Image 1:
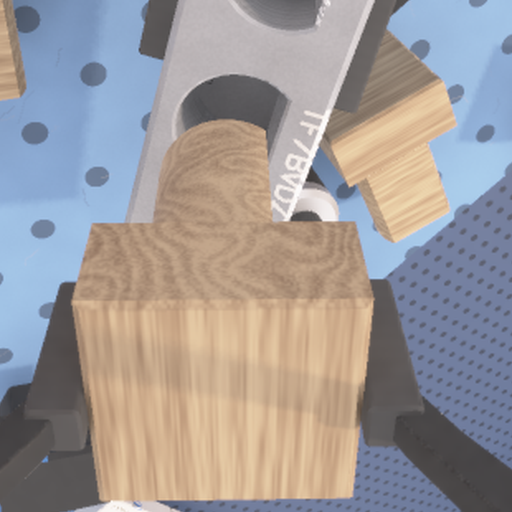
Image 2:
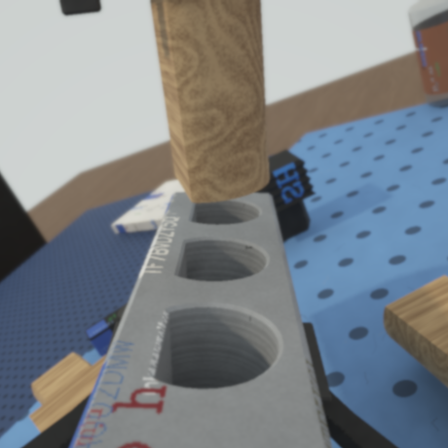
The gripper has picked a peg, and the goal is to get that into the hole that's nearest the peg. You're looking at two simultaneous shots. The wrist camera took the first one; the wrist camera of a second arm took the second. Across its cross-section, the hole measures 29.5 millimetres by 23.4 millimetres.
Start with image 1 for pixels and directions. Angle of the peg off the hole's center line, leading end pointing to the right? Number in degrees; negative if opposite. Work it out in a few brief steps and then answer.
Leading end at (226, 180)
50 mm back along its center line: (225, 335)
If it were straight, that would be at (189, 341)
The difference has a component of 33.4 px to the right
At about 6.21 px/mm, that's 33.4 / 6.21 = 5.4 mm
Its rear end leans asin(5.4 / 50) = 6° that way, so its leading end points to the left
Final answer: -6
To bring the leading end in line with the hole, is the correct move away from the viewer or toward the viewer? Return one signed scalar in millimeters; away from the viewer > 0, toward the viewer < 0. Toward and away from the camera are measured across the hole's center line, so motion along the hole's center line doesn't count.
0.1
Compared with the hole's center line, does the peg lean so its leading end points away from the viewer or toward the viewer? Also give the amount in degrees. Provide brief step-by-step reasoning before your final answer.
If it were straight, the peg would be seen about 32° from end-on
It's seen about 30° from end-on
Its rear end leans 32 - 30 = 2° toward the viewer, so its leading end points away from the viewer
Final answer: Away, 2°
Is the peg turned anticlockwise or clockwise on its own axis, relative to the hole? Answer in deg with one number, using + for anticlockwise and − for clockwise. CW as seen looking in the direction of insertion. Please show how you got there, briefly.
Across its leading end, its midline runs from (174, 180) to (279, 179)
Matched to the hole, that would run from (175, 167) to (276, 191)
So it's rolled about 16° anticlockwise
Final answer: 16
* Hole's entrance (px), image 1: (237, 134)
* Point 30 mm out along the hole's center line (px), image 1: (221, 204)
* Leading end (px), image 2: (213, 182)
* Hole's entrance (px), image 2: (213, 256)
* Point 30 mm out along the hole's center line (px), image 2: (213, 145)
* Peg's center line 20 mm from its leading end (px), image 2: (205, 100)
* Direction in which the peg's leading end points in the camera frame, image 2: [0.10, 0.86, 0.50]
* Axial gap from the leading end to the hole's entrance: 20.6 mm
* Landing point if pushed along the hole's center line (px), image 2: (213, 256)
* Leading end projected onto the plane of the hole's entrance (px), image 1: (237, 134)
